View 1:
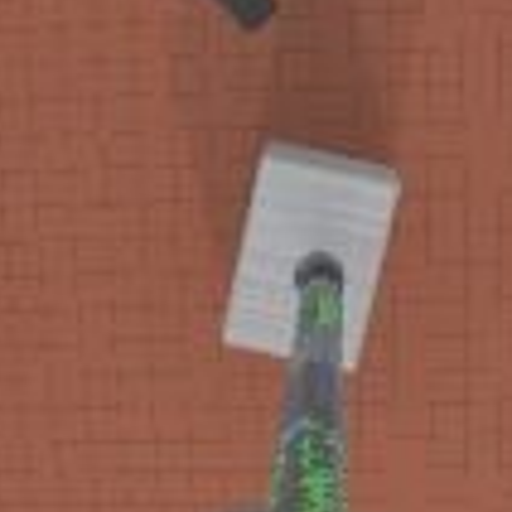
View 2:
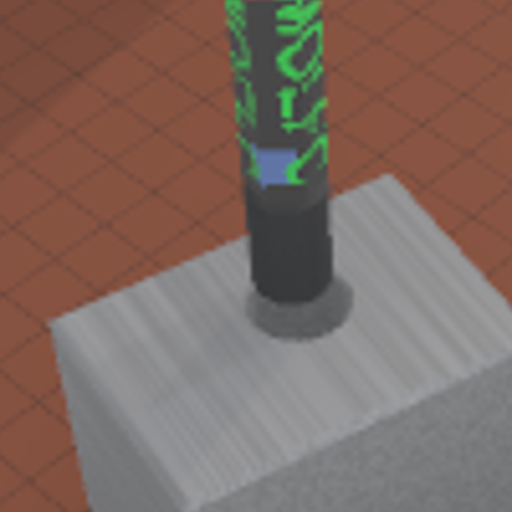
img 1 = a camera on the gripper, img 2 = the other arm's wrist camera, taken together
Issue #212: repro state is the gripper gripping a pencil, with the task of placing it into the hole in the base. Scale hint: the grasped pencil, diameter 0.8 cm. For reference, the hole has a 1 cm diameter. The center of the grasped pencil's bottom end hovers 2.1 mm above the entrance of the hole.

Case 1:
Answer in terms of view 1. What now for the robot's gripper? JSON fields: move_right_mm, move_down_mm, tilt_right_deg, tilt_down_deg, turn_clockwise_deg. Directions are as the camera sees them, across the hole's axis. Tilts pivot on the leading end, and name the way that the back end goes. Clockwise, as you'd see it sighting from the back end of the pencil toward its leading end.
{"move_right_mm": -0.8, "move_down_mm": -0.1, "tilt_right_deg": 0, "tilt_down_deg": 0, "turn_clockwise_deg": 0}
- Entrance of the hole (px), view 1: (319, 278)
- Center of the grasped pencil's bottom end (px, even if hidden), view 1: (323, 280)
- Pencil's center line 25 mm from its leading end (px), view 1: (321, 308)
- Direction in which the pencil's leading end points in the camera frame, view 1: [0.04, -0.22, 0.97]
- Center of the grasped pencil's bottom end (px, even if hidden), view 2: (292, 281)
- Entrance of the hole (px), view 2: (298, 300)
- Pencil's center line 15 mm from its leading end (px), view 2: (284, 169)
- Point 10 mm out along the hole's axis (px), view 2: (294, 228)
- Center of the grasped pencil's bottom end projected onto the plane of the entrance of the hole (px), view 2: (293, 296)
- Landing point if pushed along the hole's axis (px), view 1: (323, 278)
